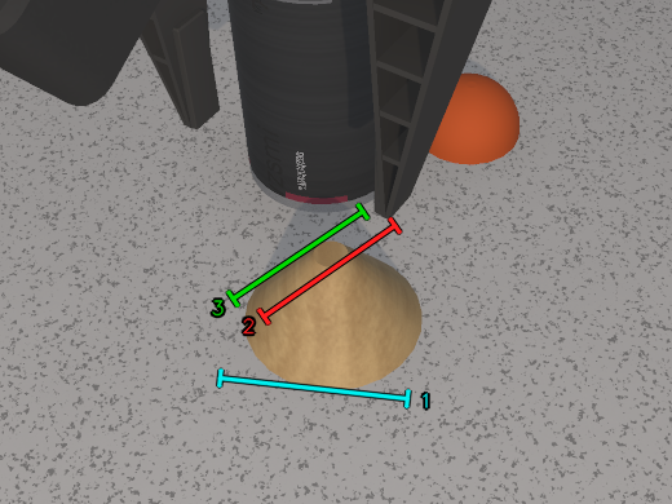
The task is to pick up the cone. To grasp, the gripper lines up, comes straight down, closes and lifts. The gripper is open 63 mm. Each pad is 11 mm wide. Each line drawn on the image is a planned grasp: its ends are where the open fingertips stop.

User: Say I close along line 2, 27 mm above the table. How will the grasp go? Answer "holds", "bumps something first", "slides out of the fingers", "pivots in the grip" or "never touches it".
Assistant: slides out of the fingers
